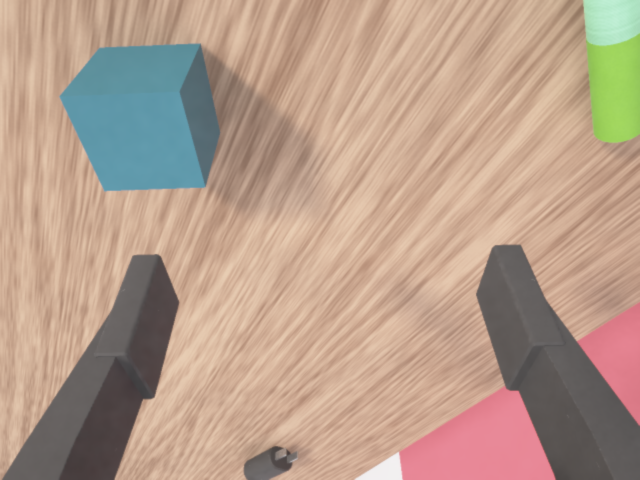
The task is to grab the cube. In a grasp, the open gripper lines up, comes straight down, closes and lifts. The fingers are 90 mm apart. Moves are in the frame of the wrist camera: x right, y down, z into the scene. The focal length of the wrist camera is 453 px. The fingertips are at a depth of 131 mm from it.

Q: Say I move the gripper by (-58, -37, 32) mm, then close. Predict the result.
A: It's held firmly, and lifts cleanly.
